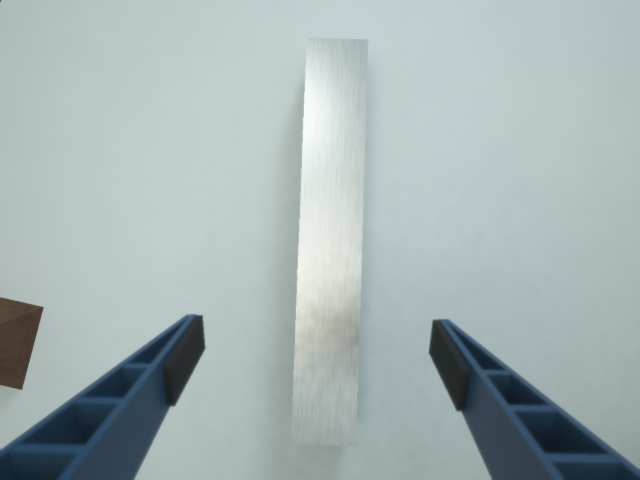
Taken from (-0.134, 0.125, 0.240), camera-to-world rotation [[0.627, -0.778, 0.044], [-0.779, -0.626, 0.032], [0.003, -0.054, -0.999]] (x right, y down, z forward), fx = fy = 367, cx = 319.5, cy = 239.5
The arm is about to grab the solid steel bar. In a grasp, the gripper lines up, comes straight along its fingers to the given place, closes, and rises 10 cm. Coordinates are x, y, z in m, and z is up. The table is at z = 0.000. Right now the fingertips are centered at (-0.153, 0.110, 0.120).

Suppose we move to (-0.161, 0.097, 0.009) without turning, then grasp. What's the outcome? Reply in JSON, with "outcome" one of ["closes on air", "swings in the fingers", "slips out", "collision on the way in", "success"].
{"outcome": "swings in the fingers"}
